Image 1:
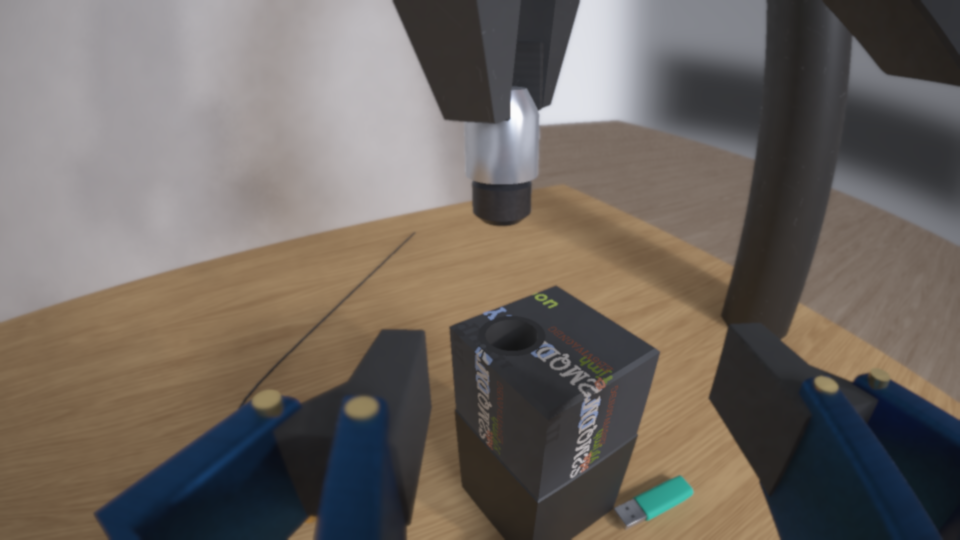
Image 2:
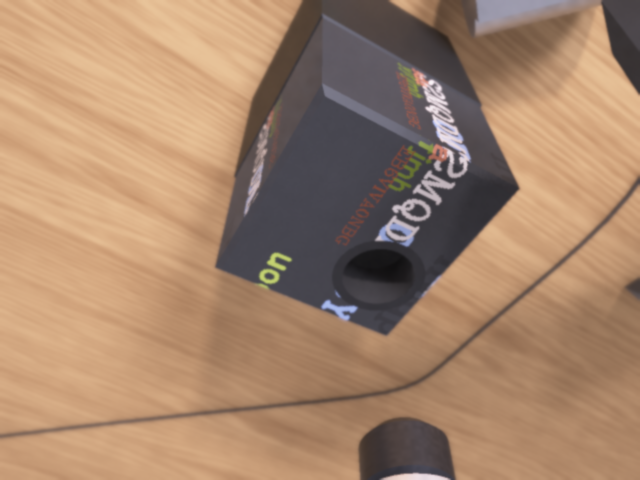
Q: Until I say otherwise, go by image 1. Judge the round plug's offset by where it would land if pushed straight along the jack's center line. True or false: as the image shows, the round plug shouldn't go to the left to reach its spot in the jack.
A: True

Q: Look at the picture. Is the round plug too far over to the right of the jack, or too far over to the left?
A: left
